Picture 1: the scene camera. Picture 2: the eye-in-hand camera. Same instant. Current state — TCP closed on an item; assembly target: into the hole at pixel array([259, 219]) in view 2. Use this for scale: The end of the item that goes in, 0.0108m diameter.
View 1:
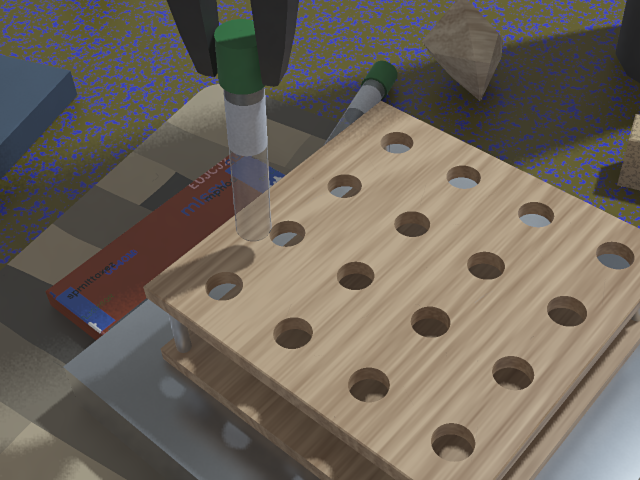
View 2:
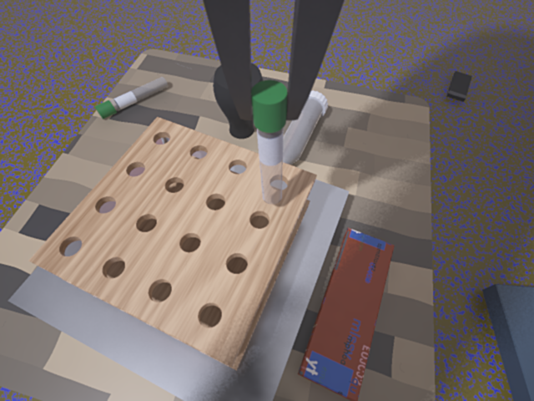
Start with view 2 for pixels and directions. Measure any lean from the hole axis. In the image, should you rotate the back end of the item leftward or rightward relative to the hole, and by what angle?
Rightward, 2.8°
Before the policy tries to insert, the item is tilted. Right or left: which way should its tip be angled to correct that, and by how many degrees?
Left, 2.8 degrees
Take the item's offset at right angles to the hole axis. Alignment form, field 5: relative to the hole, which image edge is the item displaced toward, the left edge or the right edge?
Right edge
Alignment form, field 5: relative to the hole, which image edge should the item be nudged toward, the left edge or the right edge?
Left edge
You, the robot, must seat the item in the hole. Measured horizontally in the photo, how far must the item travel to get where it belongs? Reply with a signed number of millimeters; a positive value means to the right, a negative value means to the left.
-7 mm
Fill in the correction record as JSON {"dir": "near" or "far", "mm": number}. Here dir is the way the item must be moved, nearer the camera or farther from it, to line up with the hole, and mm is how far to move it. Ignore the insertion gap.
{"dir": "near", "mm": 10}
